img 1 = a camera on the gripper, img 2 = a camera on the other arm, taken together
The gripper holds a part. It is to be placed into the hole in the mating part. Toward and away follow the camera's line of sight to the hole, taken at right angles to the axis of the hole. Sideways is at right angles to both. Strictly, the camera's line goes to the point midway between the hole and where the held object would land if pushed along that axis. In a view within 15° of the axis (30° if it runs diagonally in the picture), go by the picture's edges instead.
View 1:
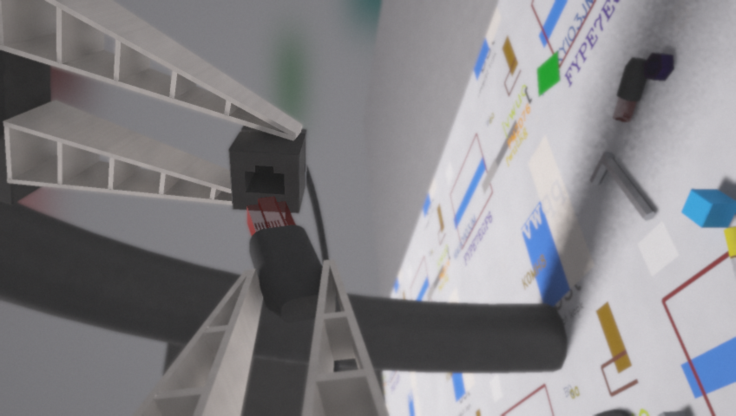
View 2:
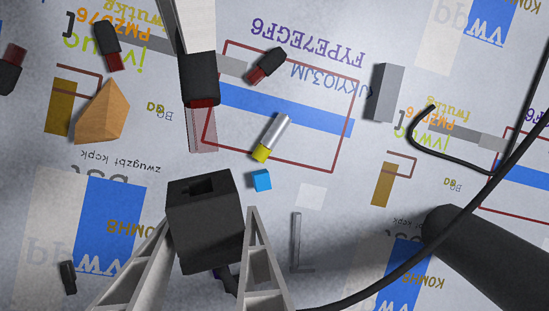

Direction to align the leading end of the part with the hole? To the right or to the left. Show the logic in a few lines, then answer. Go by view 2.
Tip at (207, 151), hole at (200, 186)
Gap along the axis ≈ 10.1 mm
Pushed straight in, it lands at (214, 180)
Its miss has a component of 15.1 px to the right
Scale that way ≈ 3.24 px/mm
Offset = 15.1 / 3.24 = 4.7 mm
=> left
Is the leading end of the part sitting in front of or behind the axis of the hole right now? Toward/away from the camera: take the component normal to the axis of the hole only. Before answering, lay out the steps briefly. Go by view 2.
View 2: tip at (207, 151), hole at (200, 186)
View 1: tip at (266, 211), hole at (264, 183)
Let g be the gap along the axis, d the offset away from view 2's camera, and s the offset to the right in view 2
s ≈ 4.7 mm
In view 2 it looks 10.1 mm out along the axis: 0.93 g + 0.37 d - 0.01 s = 10.1
In view 1 it looks 3.6 mm across the axis (right is positive): 0.93 d + 0.38 s = 3.6
Solving: g = 10.1 mm, d = 2.0 mm
=> behind
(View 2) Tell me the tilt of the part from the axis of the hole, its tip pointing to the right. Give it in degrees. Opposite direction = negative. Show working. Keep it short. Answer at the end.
Tip at (207, 151)
20 mm back along its center line: (200, 87)
If it were straight, that would be at (193, 86)
The difference has a component of 7.4 px to the right
At about 3.36 px/mm, that's 7.4 / 3.36 = 2.2 mm
Its tail end leans asin(2.2 / 20) = 6° that way, so its tip points to the left
=> -6
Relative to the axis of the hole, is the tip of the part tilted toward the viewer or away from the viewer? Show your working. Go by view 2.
If it were straight, the part would be seen about 73° from end-on
It's seen about 95° from end-on
Its tail end leans 95 - 73 = 22° away from the viewer, so its tip points toward the viewer
=> toward
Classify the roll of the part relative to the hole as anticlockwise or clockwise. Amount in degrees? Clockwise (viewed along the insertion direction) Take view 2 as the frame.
2 degrees clockwise
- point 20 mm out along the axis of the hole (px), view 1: (252, 214)
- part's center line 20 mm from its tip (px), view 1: (282, 253)
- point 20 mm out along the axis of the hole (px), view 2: (185, 124)
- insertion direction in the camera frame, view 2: [0.15, 0.93, 0.33]
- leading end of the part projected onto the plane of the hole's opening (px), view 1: (271, 196)
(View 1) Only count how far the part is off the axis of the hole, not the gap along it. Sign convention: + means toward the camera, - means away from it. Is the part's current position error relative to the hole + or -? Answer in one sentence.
The error is -.
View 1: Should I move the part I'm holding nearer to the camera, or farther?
I should move it nearer.
